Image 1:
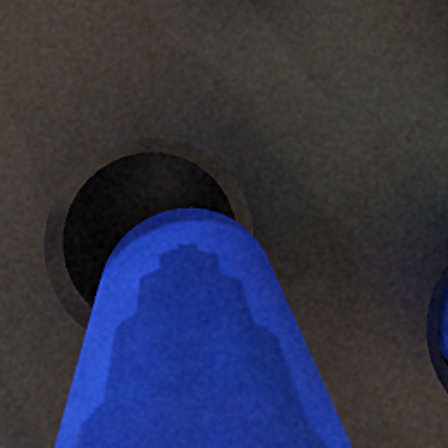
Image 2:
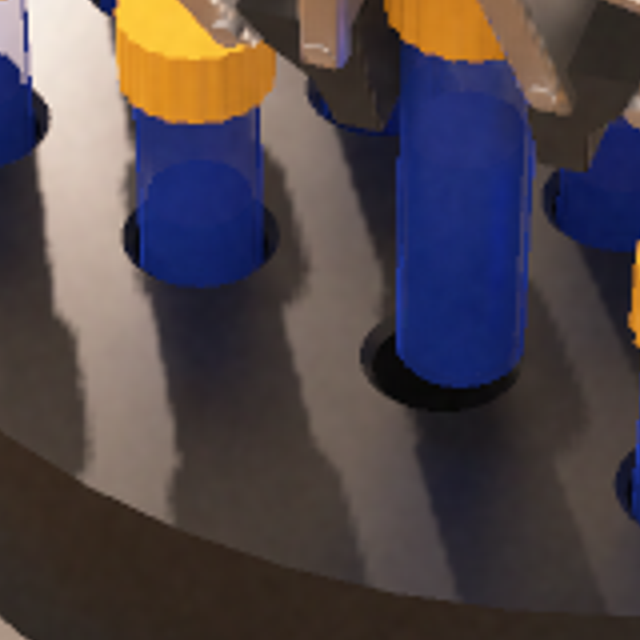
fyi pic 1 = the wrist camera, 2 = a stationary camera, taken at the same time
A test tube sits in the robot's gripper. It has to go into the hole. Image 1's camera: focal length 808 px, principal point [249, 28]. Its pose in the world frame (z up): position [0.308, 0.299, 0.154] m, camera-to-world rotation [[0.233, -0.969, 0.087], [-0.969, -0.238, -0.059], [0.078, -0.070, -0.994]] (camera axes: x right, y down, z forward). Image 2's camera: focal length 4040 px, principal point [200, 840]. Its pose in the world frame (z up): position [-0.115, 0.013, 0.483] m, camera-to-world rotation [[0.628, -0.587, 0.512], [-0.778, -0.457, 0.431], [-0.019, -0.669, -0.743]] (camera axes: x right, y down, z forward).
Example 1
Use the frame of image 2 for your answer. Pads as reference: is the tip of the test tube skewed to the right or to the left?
left

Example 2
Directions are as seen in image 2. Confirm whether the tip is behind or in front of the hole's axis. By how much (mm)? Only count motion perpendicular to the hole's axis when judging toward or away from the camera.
in front, 5.9 mm

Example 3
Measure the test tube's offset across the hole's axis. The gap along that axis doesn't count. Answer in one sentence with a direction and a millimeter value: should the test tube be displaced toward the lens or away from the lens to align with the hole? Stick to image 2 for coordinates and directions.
It should be displaced 5.9 mm away from the lens.

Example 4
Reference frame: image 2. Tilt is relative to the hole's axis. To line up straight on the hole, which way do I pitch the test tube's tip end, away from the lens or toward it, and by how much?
Toward the lens, 3.7°

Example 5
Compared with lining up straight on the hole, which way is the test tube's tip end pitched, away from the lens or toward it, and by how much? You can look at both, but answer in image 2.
Away from the lens, 3.7°
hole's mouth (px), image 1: [149, 242]
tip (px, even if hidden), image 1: [187, 293]
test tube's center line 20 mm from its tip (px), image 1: [193, 362]
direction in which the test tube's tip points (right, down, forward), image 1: [-0.10, 0.01, 0.99]
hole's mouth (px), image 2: [441, 357]
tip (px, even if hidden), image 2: [459, 345]
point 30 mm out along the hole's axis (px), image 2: [446, 211]
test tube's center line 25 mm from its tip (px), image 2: [463, 229]
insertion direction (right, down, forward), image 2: [0.02, 0.67, 0.74]
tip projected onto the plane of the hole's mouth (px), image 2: [458, 382]
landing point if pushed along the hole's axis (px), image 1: [187, 277]
